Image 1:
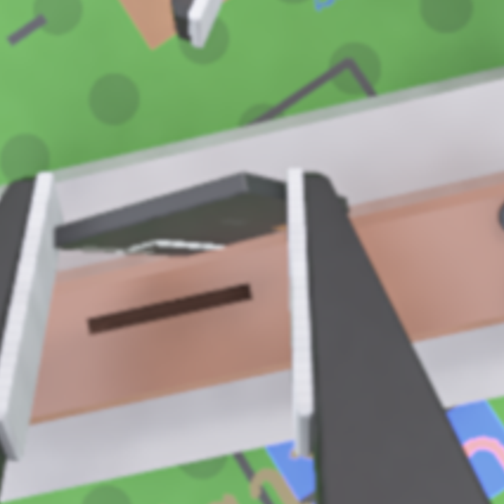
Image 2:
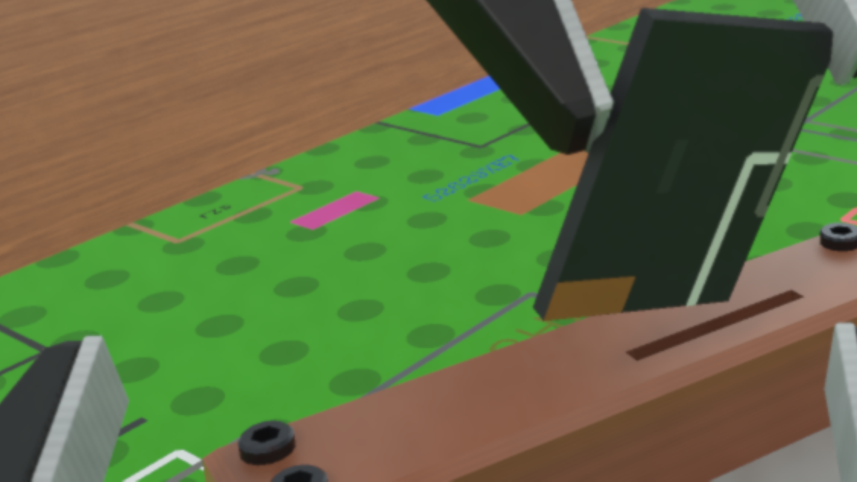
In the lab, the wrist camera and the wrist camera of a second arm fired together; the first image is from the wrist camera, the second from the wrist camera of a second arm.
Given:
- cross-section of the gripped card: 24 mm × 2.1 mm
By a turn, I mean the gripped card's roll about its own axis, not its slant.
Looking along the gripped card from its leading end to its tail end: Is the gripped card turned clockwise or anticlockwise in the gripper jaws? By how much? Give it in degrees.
clockwise, 11 degrees
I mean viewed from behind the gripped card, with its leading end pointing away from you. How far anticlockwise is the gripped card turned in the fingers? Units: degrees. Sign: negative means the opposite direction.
11
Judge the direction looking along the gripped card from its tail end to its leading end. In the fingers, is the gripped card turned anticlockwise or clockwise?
anticlockwise
